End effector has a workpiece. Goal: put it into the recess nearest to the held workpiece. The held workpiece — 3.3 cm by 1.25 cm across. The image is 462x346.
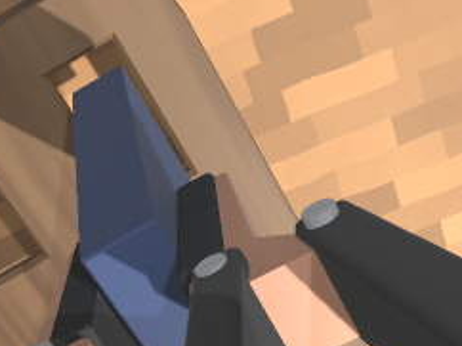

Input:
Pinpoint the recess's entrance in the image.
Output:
[121, 126]
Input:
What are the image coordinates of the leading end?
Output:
[133, 138]
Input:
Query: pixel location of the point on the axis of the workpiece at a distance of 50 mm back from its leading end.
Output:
[154, 236]
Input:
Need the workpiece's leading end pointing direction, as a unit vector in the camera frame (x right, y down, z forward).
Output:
[-0.10, -0.47, 0.88]
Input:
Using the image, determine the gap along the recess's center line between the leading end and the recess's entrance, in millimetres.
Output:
7.9 mm
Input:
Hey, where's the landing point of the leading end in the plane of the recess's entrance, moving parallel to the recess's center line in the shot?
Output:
[131, 126]
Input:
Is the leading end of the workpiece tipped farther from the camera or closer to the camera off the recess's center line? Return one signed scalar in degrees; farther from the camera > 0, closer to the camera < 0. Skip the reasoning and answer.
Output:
0
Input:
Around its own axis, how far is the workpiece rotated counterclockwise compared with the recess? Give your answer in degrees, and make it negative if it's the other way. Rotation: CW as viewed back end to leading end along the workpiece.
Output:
0
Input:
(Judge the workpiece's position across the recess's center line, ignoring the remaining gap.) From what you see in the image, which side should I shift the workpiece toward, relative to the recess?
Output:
The left
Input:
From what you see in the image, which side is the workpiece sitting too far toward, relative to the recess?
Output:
The right
